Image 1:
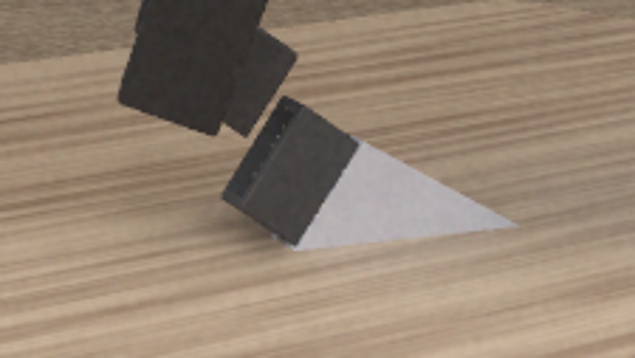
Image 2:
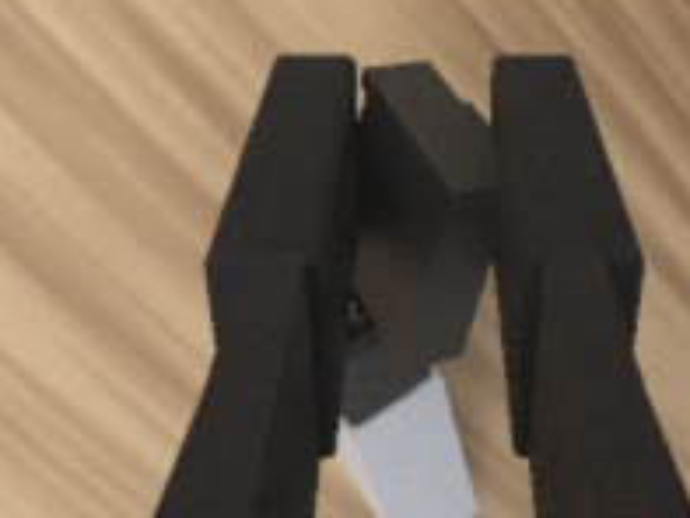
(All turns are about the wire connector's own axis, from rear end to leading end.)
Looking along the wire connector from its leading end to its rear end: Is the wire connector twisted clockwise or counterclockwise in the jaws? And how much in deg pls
Clockwise, 26°
